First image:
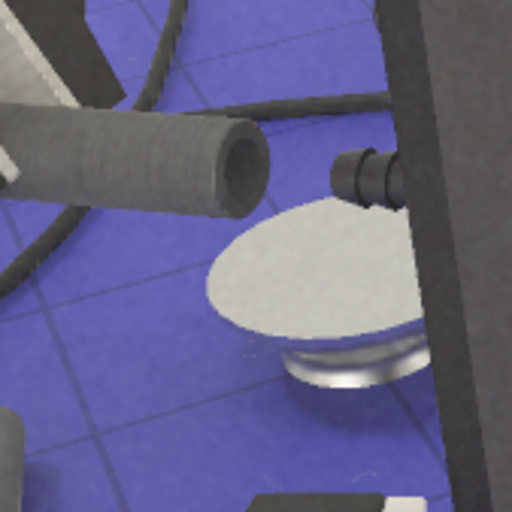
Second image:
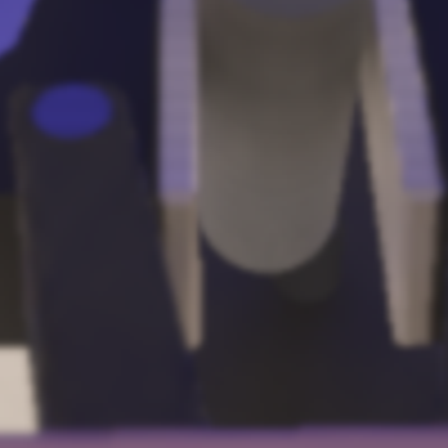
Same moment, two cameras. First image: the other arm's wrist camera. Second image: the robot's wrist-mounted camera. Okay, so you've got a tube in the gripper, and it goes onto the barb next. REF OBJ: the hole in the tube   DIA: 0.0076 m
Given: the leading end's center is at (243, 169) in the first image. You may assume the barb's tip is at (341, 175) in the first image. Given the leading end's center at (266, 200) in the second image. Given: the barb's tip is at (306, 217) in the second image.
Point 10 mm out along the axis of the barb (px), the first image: (267, 168)
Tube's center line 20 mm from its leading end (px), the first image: (104, 158)
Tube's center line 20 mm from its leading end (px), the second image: (274, 111)
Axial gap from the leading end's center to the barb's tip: 11 mm
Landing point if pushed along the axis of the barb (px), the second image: (268, 237)
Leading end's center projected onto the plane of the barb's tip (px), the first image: (325, 176)

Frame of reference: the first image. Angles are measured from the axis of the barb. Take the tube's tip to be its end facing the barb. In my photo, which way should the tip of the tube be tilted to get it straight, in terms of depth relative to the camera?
Away from the camera

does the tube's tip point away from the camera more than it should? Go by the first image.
no

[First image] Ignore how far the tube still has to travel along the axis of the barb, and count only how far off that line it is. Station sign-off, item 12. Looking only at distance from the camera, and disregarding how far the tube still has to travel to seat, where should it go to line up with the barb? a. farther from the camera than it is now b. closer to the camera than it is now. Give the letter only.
a

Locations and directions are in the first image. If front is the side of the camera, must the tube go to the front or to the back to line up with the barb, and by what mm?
To the back, 4 mm.

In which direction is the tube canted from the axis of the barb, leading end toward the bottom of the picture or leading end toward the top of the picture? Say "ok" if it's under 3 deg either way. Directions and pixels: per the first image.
ok
